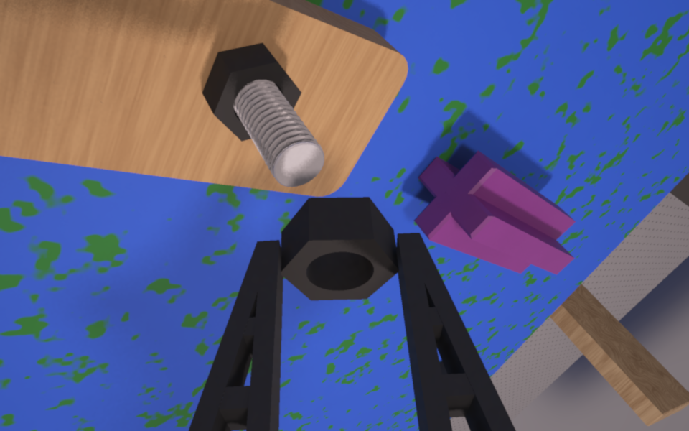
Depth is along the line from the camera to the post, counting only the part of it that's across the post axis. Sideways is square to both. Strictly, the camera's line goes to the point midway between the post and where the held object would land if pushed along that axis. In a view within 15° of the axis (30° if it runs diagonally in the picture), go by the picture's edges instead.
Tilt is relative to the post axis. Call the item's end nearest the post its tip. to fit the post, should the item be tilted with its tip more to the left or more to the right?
left
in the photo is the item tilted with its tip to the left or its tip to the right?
right
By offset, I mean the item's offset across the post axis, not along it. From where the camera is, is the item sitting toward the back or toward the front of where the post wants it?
back
